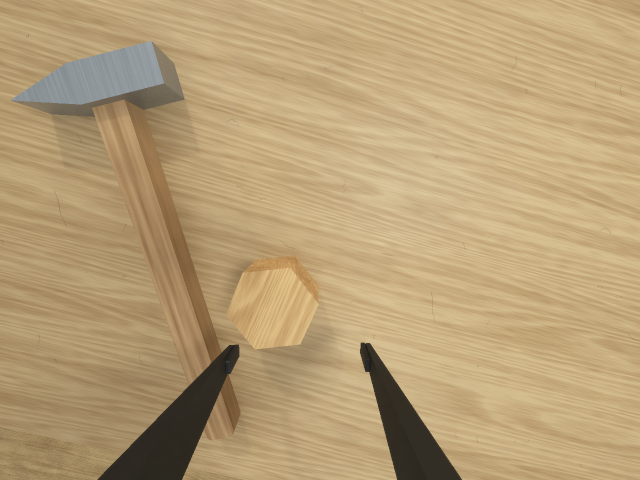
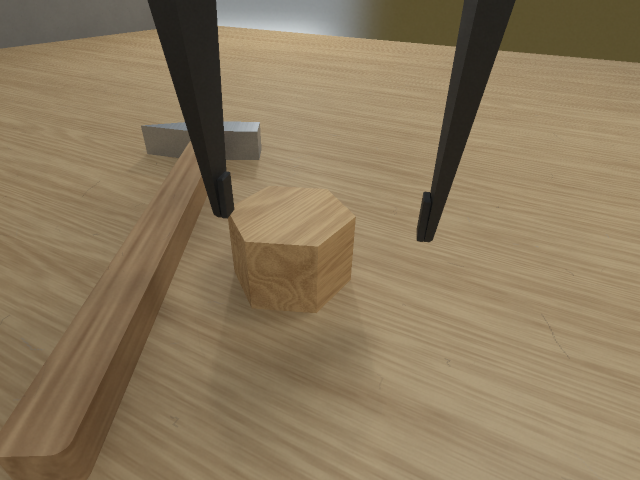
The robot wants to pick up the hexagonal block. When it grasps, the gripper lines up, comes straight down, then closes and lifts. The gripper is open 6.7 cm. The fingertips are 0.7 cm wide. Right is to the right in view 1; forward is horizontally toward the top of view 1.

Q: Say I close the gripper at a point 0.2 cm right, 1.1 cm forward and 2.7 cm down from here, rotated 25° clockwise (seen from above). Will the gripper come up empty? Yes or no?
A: Yes
